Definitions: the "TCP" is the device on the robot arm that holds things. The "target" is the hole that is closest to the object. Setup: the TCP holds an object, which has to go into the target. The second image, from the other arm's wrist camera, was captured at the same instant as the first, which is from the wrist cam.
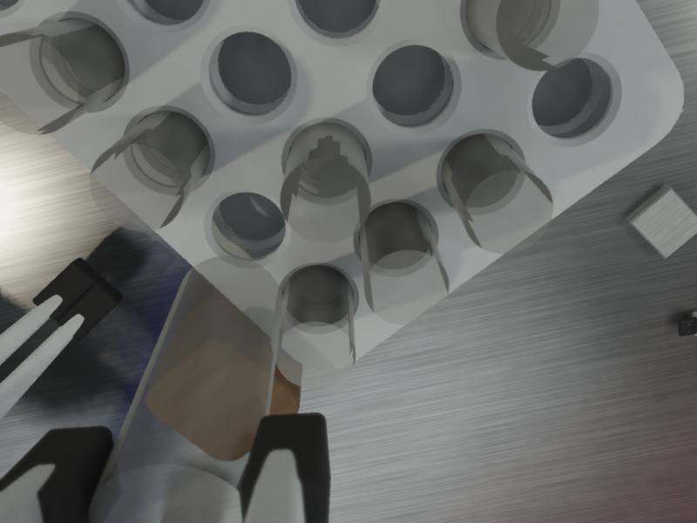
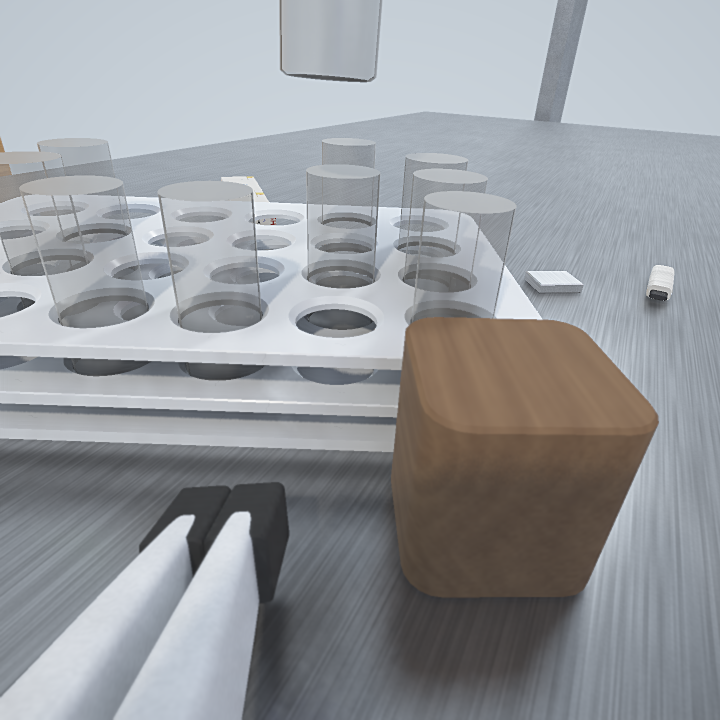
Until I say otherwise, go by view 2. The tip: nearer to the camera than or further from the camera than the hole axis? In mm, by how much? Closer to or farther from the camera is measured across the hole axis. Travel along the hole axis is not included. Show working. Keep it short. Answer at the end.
View 2: tip at [328, 77], hole at [336, 315]
View 1: tip at [231, 299], hole at [247, 229]
Let g be the gap along the axis, d the offset away from view 2's camera, and s the offset to the right in view 2
s ≈ -3.0 mm
In view 2 it looks 61.1 mm out along the axis: 0.9 g + 0.44 d = 61.1
In view 1 it looks 17.3 mm out along the axis: 0.41 g - 0.82 d + 0.41 s = 17.3
Solving: g = 63.4 mm, d = 9.1 mm
So: further, 9.1 mm

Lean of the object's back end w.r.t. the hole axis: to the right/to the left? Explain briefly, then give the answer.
Tip at [328, 77]
10 mm back along its center line: [329, 31]
If it were straight, that would be at [328, 31]
The difference has a component of 1.4 px to the right
At about 4.04 px/mm, that's 1.4 / 4.04 = 0.3 mm
Its back end leans asin(0.3 / 10) = 2° that way, so its tip points to the left
So: right

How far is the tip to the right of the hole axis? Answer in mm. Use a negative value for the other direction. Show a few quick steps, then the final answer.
Tip at [328, 77], hole at [336, 315]
Gap along the axis ≈ 63.6 mm
Pushed straight in, it lands at [327, 302]
Its miss has a component of 9.5 px to the left
Scale that way ≈ 3.15 px/mm
Offset = 9.5 / 3.15 = 3.0 mm
So: -3.0
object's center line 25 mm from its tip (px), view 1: [215, 361]
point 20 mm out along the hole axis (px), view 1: [239, 254]
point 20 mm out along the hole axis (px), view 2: [337, 252]
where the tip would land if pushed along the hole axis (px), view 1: [259, 206]

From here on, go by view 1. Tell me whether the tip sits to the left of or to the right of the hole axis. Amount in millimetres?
right, 1.4 mm

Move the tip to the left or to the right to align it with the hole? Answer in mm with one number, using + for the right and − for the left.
-1.4
